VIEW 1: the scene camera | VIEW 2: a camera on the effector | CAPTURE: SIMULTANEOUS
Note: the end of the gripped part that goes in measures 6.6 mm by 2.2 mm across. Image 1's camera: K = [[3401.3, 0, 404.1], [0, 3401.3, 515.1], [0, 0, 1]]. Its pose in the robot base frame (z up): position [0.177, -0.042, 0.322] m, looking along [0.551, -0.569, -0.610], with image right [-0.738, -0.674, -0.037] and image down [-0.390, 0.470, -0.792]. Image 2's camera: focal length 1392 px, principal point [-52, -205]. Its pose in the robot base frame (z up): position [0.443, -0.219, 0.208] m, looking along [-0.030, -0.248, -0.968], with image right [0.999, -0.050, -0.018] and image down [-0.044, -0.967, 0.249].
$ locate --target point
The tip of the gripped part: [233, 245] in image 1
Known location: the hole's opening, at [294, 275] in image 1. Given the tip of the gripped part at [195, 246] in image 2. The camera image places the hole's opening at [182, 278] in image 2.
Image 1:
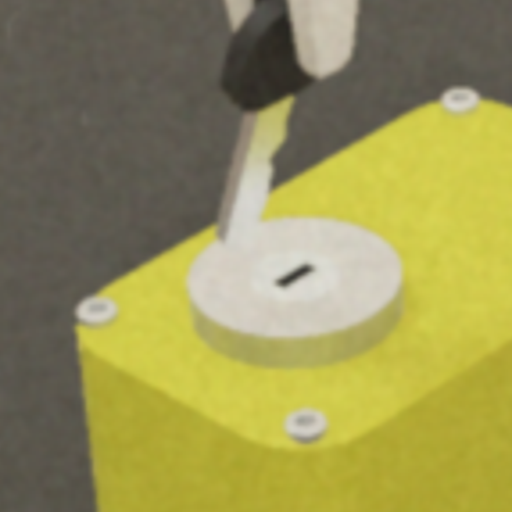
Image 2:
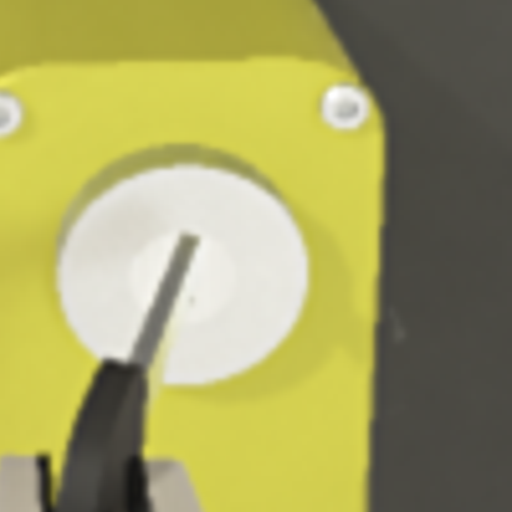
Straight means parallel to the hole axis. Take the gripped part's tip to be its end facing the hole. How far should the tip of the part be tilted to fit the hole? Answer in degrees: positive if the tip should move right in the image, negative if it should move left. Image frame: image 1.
+13.2°
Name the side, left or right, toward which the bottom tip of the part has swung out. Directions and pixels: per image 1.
left
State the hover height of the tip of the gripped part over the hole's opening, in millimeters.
10.8 mm
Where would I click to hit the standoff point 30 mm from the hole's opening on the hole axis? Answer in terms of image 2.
[226, 454]
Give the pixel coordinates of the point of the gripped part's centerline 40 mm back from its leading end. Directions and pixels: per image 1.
[288, 36]
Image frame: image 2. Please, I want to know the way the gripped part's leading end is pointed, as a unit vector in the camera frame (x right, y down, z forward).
[0.37, -0.24, 0.90]
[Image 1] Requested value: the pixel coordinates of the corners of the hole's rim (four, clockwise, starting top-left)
[270, 283], [305, 262], [318, 268], [283, 289]
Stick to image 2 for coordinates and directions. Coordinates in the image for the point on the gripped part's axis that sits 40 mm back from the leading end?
[98, 494]
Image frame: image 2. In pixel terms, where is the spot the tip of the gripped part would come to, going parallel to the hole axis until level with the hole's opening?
[181, 195]
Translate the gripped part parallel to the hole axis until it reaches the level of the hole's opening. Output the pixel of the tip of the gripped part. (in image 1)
[239, 311]
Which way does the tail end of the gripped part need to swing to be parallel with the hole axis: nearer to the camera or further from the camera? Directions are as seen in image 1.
further
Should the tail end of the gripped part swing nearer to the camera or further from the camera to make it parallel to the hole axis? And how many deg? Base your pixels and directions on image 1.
further, 15.7°
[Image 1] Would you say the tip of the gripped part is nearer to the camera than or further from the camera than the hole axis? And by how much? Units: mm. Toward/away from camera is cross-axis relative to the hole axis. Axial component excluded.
nearer, 7.8 mm
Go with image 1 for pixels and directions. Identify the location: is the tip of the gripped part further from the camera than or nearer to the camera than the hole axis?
nearer
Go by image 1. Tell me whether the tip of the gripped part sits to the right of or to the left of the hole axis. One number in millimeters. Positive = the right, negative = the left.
-8.1
